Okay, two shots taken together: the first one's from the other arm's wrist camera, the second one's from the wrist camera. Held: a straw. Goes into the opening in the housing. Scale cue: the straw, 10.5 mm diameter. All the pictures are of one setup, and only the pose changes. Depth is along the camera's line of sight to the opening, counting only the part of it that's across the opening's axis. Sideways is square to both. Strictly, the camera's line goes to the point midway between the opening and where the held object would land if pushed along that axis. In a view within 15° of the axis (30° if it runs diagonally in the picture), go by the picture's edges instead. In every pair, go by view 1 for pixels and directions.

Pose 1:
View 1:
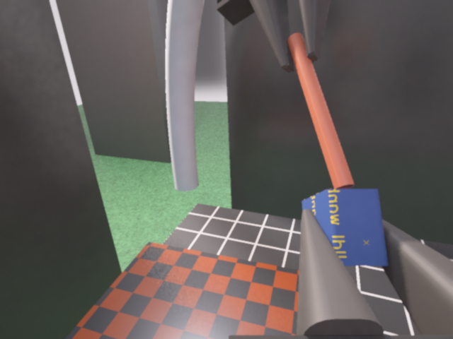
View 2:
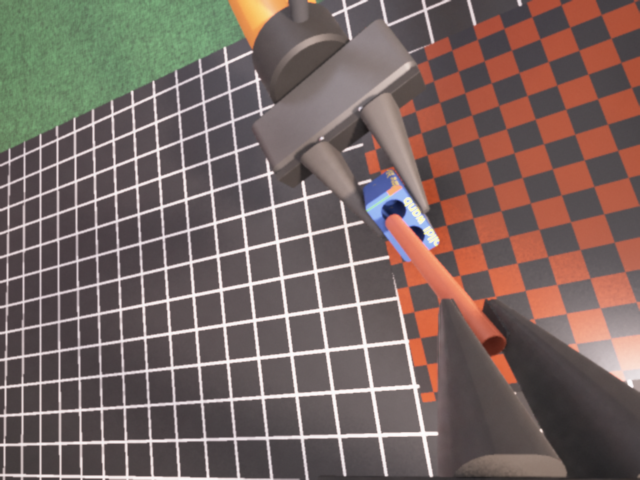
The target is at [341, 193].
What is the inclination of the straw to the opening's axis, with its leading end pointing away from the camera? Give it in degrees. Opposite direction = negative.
-4
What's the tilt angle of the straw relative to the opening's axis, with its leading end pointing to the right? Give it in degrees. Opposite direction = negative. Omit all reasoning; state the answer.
11
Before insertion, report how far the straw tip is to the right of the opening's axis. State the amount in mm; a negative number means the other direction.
1.6
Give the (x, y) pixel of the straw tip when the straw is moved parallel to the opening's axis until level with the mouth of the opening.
[345, 194]
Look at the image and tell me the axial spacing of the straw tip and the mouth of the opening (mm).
3.9 mm

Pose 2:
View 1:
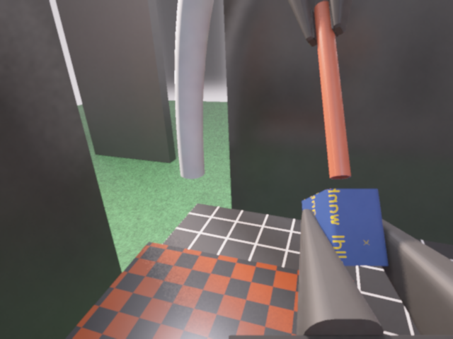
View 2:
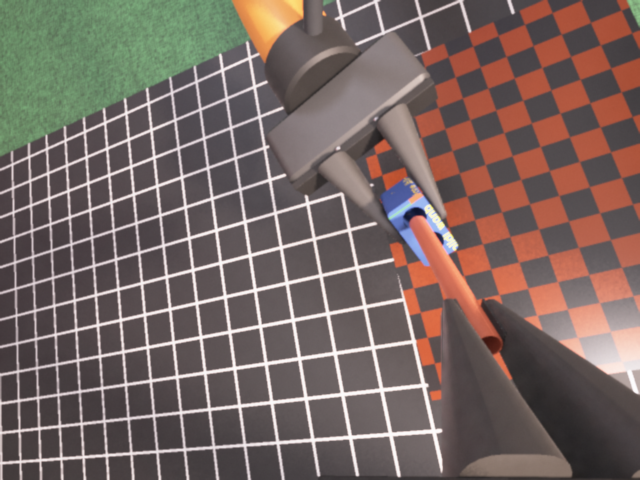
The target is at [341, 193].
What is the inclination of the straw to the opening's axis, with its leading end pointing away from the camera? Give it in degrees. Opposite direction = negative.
0
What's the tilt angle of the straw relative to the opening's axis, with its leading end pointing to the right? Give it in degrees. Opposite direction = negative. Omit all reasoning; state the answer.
0
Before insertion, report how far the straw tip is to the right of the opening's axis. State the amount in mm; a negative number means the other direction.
0.0
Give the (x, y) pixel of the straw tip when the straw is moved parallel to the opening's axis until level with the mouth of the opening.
[341, 193]
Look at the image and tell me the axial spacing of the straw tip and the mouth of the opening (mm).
8.6 mm

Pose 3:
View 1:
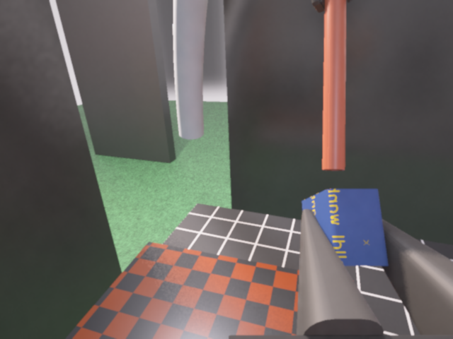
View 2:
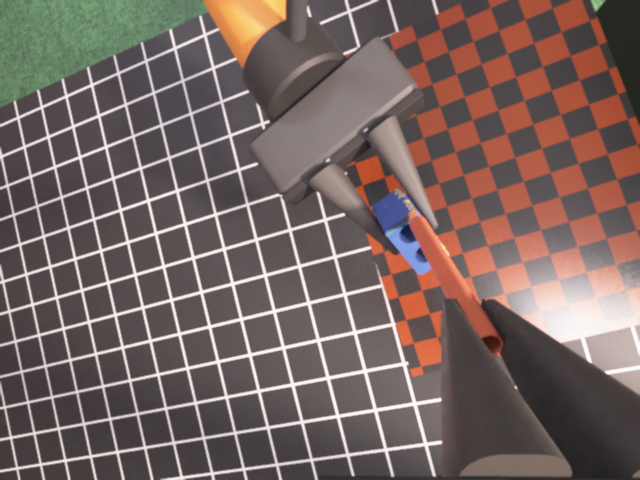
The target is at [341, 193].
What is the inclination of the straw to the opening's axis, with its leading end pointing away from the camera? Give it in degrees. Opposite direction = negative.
8
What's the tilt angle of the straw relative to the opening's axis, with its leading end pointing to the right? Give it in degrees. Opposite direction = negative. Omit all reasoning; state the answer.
-6
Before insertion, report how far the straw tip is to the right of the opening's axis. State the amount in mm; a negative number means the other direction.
-2.9
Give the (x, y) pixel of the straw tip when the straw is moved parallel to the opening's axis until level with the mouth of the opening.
[335, 189]
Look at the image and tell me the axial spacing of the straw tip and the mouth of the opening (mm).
10.1 mm

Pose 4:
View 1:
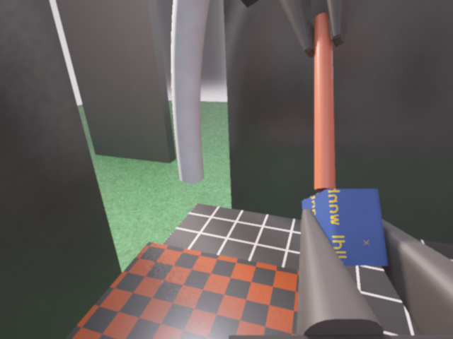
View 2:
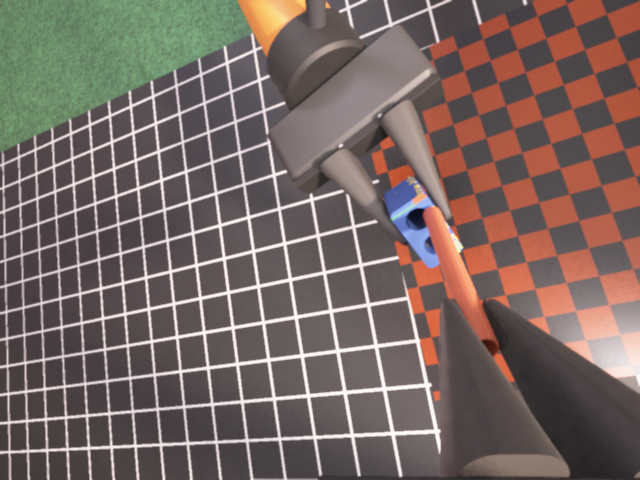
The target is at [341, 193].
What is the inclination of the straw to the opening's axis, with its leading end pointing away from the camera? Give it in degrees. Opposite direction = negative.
-2
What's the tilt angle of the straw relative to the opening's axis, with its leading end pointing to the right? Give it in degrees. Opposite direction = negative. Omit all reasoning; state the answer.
-4
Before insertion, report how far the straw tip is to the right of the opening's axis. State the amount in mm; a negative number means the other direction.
-8.3
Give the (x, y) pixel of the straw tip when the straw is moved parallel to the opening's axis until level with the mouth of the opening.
[325, 193]
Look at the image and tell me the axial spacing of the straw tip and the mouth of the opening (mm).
1.9 mm
